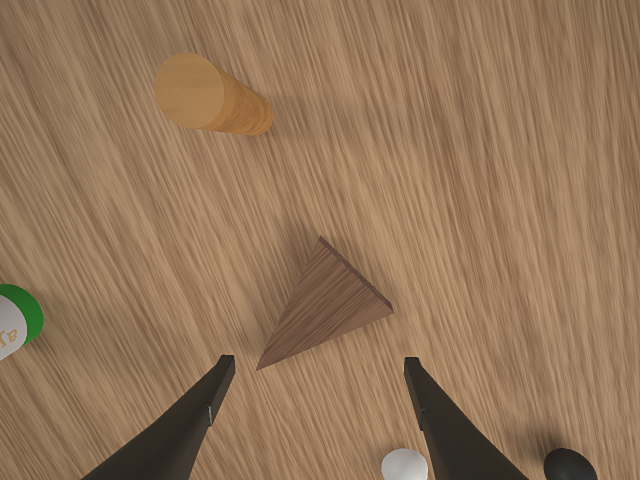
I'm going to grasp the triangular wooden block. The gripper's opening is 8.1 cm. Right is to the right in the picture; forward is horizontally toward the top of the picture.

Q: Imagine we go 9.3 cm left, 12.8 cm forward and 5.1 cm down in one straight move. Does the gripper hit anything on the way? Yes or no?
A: Yes
